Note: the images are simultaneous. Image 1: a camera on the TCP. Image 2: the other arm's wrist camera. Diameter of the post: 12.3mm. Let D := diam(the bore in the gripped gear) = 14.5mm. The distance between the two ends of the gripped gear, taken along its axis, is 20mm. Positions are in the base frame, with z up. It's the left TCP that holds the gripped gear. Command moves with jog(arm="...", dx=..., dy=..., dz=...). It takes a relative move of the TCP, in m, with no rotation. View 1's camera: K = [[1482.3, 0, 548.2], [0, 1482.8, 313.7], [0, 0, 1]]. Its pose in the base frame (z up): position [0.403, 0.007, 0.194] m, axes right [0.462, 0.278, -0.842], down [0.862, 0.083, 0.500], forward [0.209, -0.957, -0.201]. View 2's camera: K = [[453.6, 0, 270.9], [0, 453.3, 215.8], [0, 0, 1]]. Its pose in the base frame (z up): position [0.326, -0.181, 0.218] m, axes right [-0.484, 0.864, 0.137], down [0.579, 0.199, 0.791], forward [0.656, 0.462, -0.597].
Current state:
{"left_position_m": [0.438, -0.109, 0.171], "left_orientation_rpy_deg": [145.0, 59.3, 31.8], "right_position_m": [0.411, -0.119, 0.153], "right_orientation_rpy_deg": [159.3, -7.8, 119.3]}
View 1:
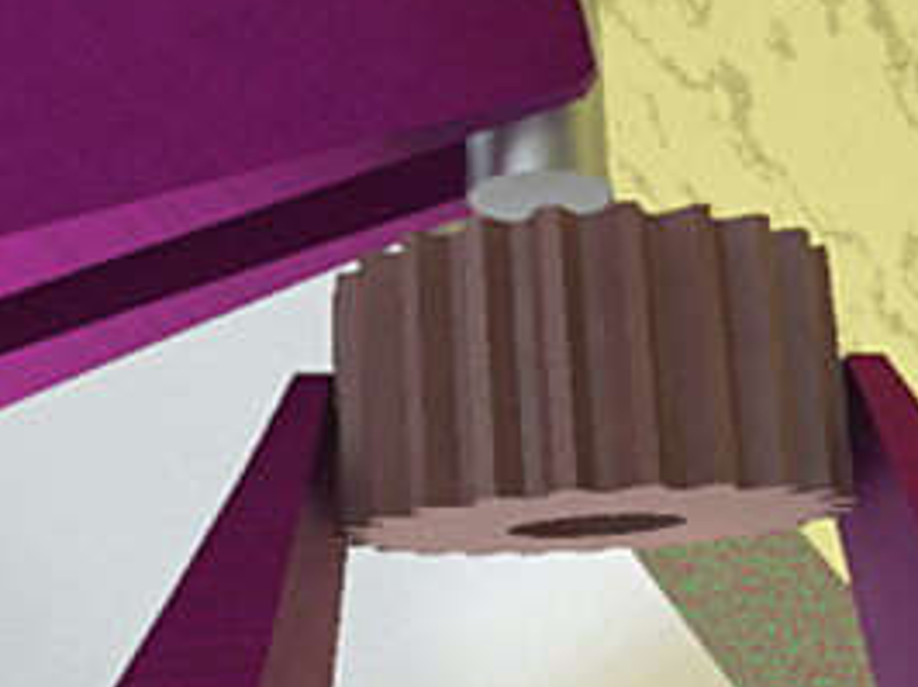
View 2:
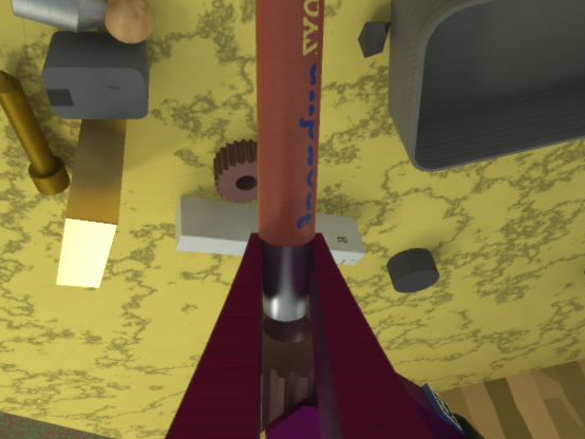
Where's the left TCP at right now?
[0.438, -0.109, 0.171]
